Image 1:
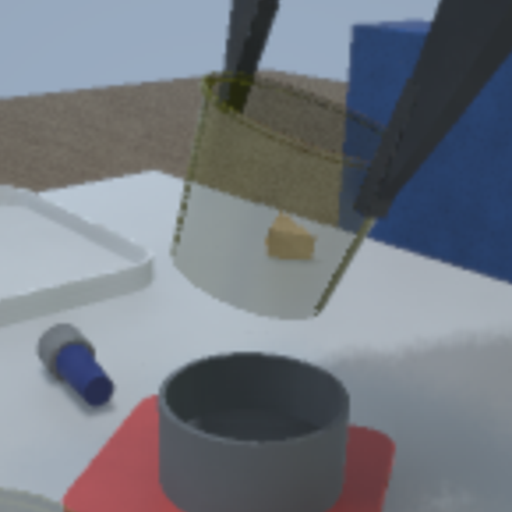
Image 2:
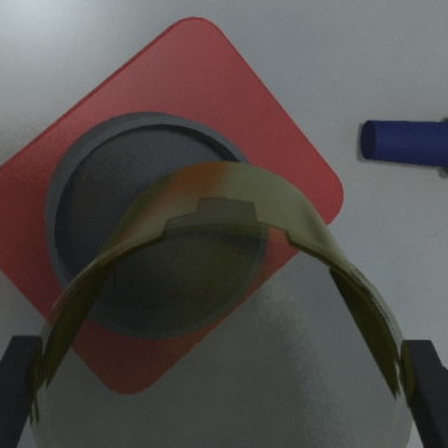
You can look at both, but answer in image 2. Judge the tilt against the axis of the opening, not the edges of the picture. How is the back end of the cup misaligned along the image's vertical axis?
Tilted down

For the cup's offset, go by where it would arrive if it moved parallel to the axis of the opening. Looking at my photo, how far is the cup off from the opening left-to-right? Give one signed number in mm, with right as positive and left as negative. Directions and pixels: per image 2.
+7.8 mm

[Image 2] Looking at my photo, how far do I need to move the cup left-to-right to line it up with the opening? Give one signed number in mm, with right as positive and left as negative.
-7.8 mm

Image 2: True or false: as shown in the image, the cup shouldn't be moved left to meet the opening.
False

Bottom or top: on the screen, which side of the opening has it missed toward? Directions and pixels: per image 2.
bottom

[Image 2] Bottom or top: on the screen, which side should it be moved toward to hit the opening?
top

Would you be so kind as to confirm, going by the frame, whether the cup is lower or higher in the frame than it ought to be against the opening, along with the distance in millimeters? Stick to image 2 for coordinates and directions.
Lower, 2.3 mm

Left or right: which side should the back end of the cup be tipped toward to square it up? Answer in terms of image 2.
Right

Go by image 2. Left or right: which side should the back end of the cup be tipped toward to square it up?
Right

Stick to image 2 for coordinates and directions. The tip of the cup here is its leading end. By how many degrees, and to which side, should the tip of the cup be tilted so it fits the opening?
13° to the left
